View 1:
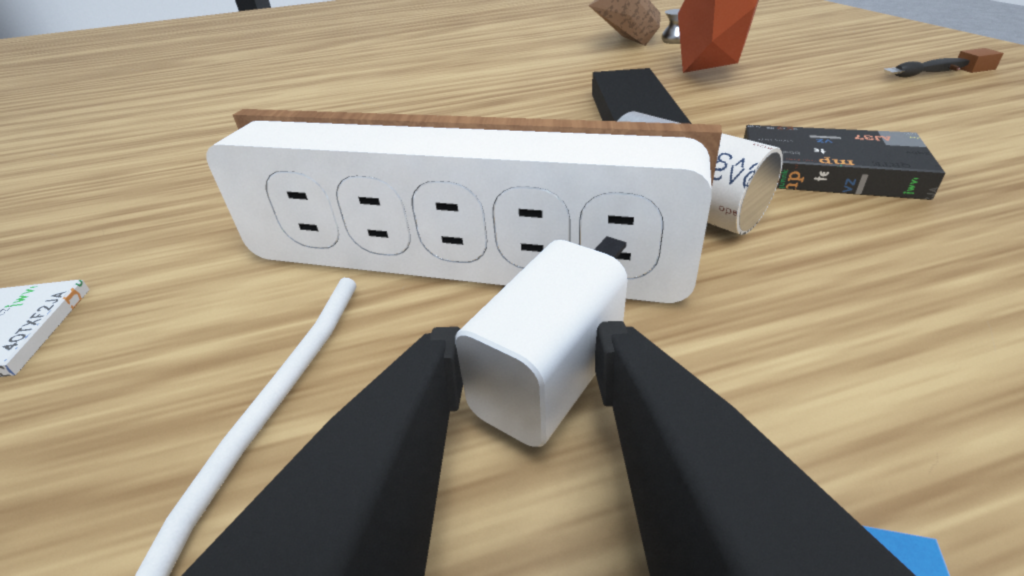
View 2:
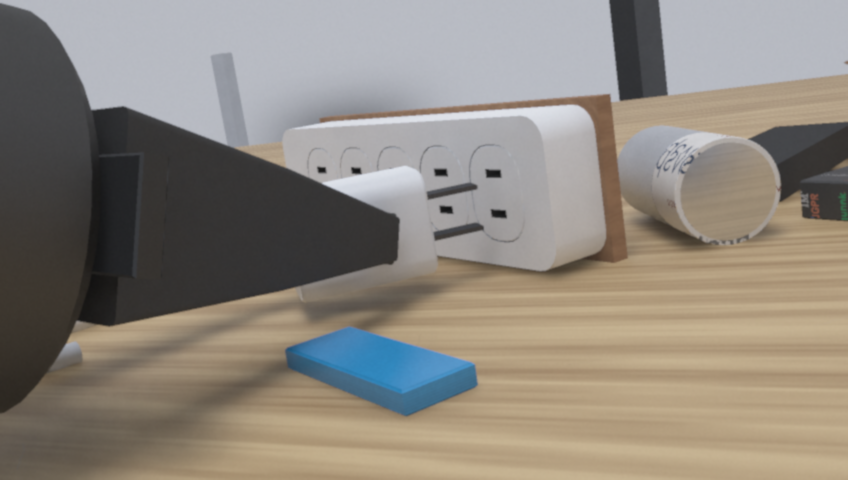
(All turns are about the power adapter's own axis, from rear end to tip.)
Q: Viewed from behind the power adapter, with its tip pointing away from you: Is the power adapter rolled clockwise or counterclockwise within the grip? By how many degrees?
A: counterclockwise, 1°
